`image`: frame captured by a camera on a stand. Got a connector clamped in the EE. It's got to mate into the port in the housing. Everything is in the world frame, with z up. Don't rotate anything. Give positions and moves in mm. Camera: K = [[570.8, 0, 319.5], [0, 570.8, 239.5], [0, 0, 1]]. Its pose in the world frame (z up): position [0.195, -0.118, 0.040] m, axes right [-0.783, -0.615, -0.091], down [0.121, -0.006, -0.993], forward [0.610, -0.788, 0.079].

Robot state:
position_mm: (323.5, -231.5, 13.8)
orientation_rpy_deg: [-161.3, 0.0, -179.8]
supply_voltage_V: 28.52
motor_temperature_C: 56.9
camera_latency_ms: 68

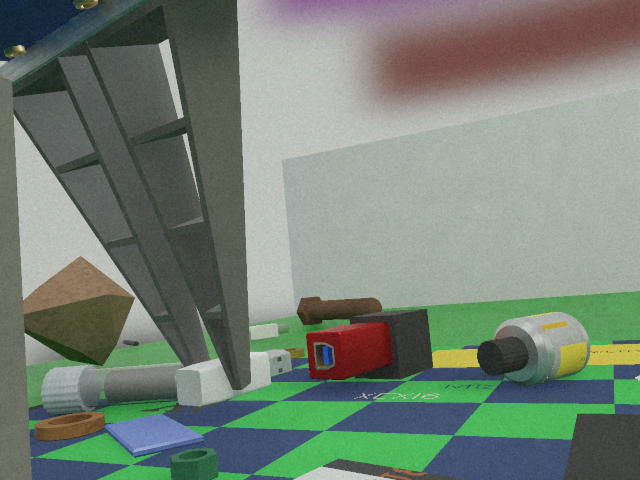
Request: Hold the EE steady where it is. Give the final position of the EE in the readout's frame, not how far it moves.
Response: (323.5, -231.5, 13.8)
